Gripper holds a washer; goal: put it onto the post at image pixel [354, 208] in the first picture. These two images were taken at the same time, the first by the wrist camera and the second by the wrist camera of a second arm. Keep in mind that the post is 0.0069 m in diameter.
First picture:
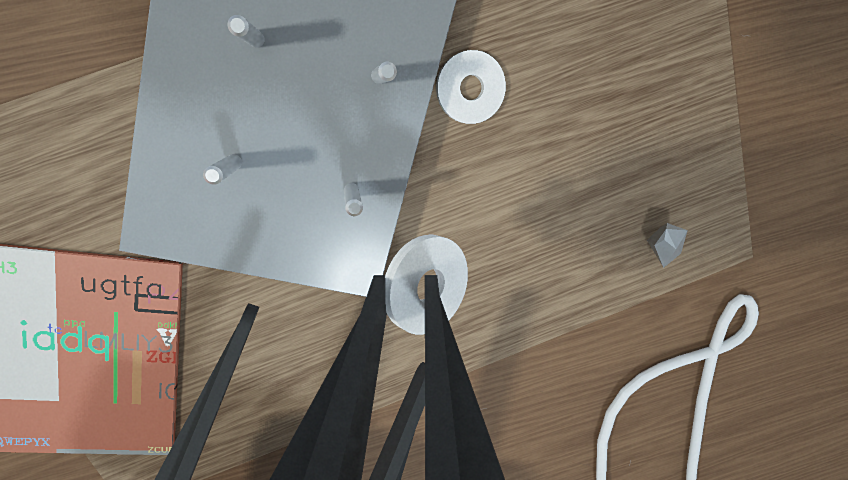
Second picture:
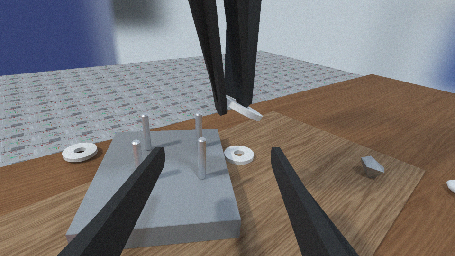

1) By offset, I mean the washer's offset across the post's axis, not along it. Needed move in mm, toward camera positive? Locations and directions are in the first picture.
26 mm
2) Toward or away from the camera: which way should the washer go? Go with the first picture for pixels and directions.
Toward the camera
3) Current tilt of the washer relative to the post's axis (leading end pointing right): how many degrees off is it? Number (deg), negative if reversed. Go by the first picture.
-28
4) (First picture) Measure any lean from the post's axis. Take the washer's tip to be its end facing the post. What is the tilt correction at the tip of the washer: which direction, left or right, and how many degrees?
Right, 28°
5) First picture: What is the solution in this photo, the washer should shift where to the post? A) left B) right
A
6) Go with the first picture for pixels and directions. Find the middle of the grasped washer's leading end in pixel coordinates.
x=423, y=282
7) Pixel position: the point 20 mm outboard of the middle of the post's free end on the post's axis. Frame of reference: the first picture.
x=356, y=221
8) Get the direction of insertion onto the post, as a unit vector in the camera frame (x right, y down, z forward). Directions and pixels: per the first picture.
[-0.17, -0.29, 0.94]
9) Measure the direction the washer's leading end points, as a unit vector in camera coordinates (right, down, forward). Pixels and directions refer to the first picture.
[-0.63, -0.21, 0.75]
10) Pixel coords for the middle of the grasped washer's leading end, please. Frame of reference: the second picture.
x=239, y=110
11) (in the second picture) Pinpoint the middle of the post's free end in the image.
x=202, y=138
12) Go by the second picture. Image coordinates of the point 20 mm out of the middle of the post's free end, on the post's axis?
x=202, y=116
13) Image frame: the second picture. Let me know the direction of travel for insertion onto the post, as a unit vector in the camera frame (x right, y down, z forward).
[-0.04, 0.89, 0.45]
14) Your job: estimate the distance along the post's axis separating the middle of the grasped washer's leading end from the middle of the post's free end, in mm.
31 mm
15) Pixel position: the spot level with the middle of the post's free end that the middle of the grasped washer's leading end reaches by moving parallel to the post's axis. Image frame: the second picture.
x=236, y=145
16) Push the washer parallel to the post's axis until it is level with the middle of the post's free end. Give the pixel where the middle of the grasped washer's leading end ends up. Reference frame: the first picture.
x=410, y=255
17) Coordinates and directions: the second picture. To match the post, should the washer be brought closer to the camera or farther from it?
Farther
